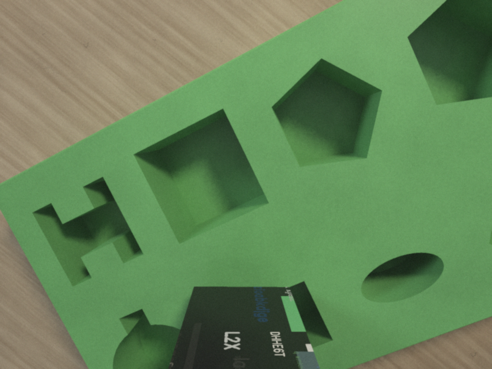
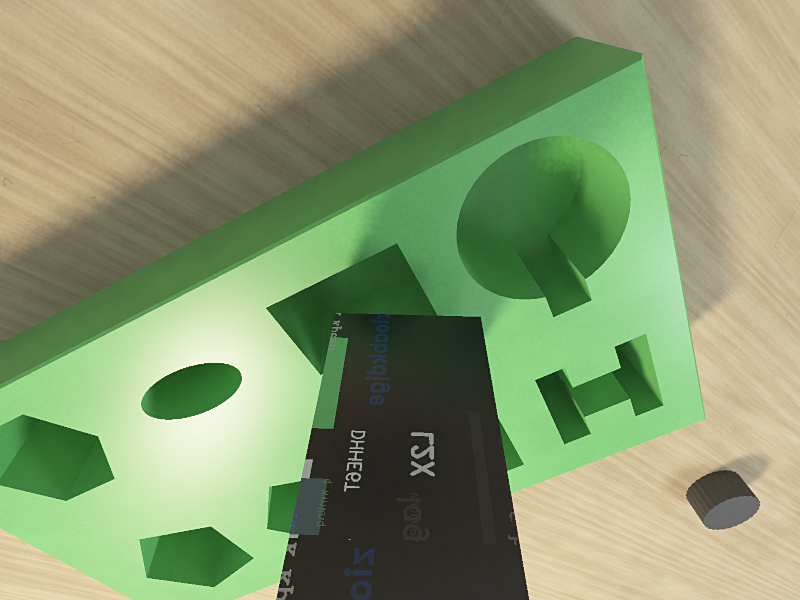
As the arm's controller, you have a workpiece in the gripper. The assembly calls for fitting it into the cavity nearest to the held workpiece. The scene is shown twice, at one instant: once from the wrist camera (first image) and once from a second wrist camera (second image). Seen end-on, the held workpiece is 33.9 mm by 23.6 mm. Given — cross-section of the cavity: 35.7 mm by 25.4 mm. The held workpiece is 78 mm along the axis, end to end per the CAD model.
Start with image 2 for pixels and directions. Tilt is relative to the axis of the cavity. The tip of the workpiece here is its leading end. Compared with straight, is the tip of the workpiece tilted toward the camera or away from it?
The tip is tilted 2.7° toward the camera.
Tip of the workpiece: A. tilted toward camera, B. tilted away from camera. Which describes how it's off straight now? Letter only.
A
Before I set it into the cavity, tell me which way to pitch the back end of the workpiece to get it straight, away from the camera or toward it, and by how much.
Toward the camera by 2.7°
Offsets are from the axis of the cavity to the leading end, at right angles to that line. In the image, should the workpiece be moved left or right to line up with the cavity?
Left
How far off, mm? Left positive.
-11.5 mm
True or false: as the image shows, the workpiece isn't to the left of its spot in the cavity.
True
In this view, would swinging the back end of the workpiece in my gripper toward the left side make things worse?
Yes
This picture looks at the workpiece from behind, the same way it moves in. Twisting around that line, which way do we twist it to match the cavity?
Counterclockwise.
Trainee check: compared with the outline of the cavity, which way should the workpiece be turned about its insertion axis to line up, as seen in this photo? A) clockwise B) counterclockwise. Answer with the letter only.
B
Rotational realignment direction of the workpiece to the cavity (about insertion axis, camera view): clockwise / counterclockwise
counterclockwise
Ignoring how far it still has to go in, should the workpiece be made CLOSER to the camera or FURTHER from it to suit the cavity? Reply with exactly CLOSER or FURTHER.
CLOSER
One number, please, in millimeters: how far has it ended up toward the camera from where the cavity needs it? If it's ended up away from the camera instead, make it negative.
-8.0 mm
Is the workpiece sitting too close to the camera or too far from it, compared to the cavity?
Too far
